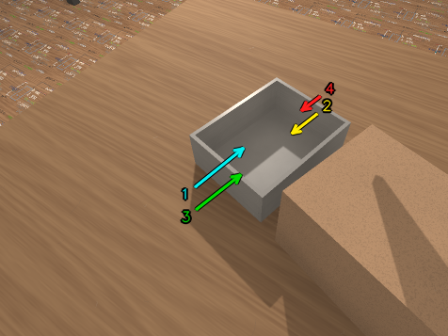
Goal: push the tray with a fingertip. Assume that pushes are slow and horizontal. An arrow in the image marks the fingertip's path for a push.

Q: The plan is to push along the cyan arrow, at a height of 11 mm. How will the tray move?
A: It slides, and turns clockwise by about 20° (seen from above).
